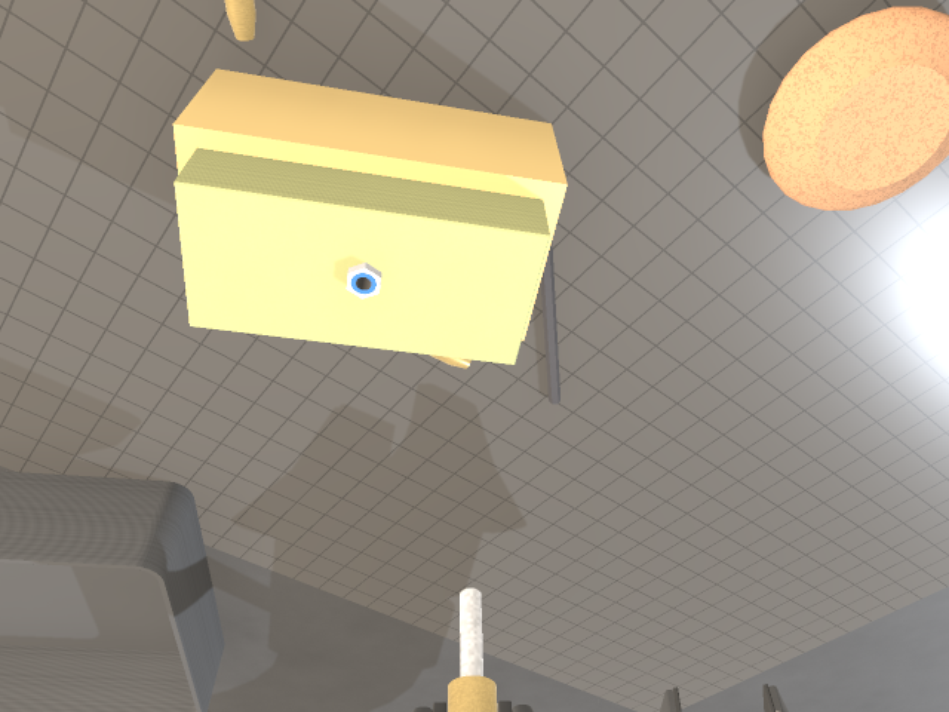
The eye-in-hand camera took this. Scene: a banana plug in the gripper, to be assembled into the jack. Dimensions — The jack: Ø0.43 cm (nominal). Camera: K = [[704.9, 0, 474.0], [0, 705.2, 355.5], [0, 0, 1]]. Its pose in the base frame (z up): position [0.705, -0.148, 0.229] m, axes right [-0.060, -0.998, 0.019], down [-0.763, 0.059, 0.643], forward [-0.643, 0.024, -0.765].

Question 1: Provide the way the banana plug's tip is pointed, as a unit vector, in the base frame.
[0.00, 0.00, -1.00]

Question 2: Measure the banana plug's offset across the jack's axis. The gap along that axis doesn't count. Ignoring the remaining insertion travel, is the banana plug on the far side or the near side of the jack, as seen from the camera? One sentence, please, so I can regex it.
It is on the far side.

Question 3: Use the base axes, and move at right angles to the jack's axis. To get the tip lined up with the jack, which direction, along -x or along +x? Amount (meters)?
0.012 m +x

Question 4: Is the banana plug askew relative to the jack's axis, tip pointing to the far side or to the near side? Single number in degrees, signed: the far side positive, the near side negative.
0.0

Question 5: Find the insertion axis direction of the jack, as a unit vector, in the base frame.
[0.00, 0.00, -1.00]

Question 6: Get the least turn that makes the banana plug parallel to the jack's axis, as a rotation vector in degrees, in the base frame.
[0, 0, 0]

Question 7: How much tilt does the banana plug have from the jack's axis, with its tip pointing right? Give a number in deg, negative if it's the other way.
0.0

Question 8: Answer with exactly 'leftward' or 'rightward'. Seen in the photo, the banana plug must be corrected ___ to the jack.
leftward

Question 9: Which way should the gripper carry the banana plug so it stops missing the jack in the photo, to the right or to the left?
It should carry it to the left.

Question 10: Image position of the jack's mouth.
[363, 283]

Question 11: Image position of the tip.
[470, 591]

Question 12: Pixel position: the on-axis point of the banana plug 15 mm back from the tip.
[471, 669]

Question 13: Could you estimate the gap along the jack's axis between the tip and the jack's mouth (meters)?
0.088

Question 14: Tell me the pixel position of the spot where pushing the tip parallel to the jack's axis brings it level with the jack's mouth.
[465, 313]
